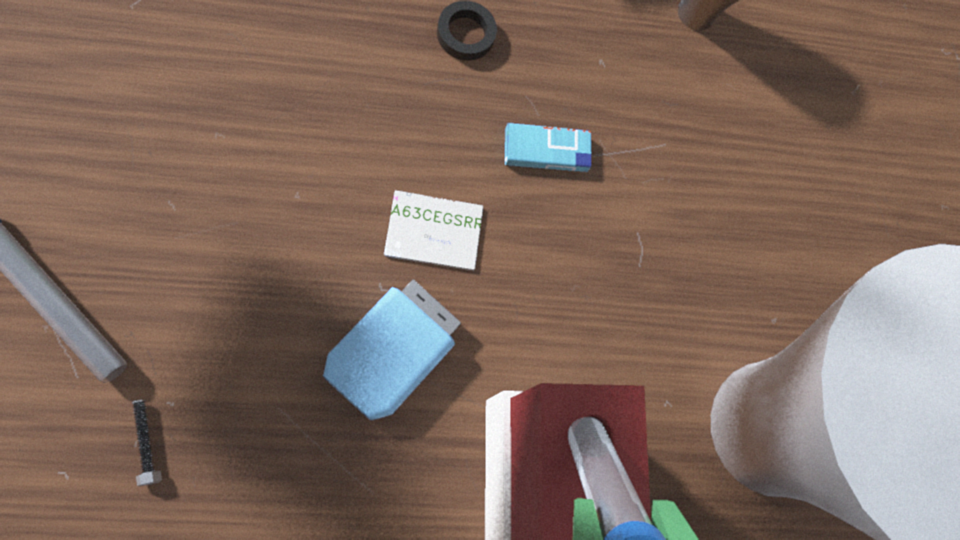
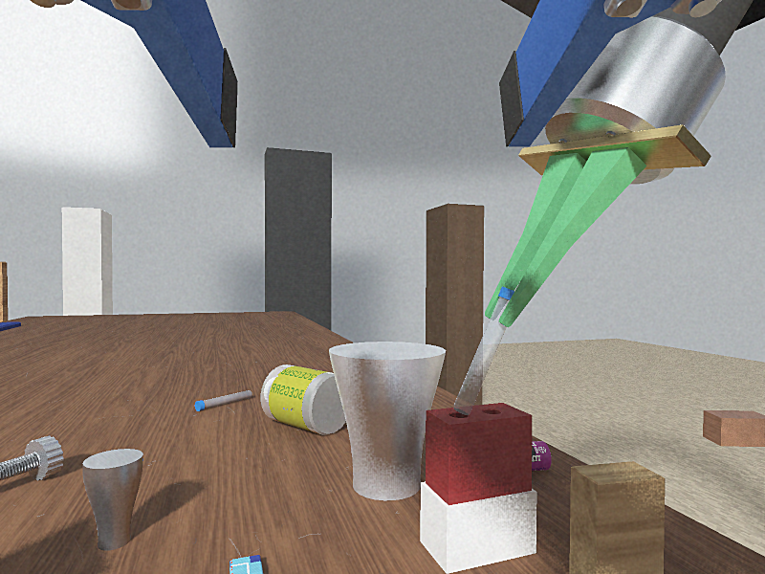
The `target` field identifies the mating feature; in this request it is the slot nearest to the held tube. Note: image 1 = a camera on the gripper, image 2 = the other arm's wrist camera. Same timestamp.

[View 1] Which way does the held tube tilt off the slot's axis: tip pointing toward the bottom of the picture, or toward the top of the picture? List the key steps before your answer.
Tip at (586, 434)
50 mm back along its center line: (620, 519)
If it were straight, that would be at (664, 422)
The difference has a component of 90.0 px toward the bottom of the picture
At about 5.75 px/mm, that's 90.0 / 5.75 = 15.7 mm
Its rear end leans asin(15.7 / 50) = 18° that way, so its tip points toward the top of the picture
=> Up
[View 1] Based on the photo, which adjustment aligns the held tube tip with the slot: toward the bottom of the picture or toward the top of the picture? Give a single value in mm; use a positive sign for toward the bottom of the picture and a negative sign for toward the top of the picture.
0.7
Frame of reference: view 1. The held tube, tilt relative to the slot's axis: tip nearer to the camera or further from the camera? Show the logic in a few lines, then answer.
Tip at (586, 434)
50 mm back along its center line: (620, 519)
If it were straight, that would be at (664, 422)
The difference has a component of 53.9 px nearer to the camera
At about 5.25 px/mm, that's 53.9 / 5.25 = 10.3 mm
Its rear end leans asin(10.3 / 50) = 12° that way, so its tip points further from the camera
=> Further
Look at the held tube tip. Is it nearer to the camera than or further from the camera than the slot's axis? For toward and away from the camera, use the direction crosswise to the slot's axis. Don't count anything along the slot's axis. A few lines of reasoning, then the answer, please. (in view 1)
View 1: tip at (586, 434), slot at (593, 436)
View 2: tip at (461, 411), slot at (459, 414)
Let g be the gap along the axis, d the offset away from view 1's camera, and s the offset downward in view 1
s ≈ -0.7 mm
In view 1 it looks -1.7 mm out along the axis: 0.29 g + 0.96 d + 0.01 s = -1.7
In view 2 it looks 1.8 mm out along the axis: 0.96 g + 0.22 d + 0.17 s = 1.8
Solving: g = 2.6 mm, d = -2.5 mm
=> Nearer
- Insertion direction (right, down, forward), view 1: [-0.16, 0.25, 0.96]
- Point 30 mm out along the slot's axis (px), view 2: (459, 358)
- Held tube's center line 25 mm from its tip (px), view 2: (479, 367)
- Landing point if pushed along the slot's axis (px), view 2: (461, 416)
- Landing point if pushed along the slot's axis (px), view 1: (583, 435)
